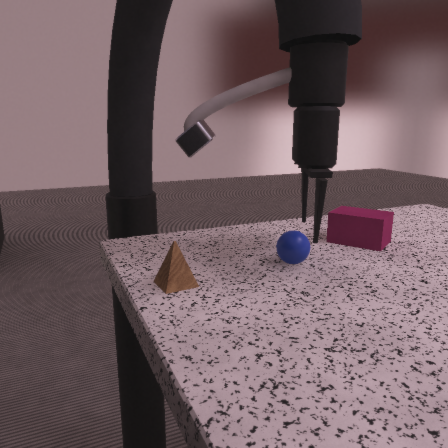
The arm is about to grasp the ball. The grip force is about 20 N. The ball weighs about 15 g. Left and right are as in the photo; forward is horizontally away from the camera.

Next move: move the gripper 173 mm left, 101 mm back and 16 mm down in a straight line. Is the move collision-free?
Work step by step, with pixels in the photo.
Path of the gripper's tip: [309, 231] to [128, 281]
Height above the table: 34 mm to 18 mm
Nothing is in the way.
Answer: Yes.
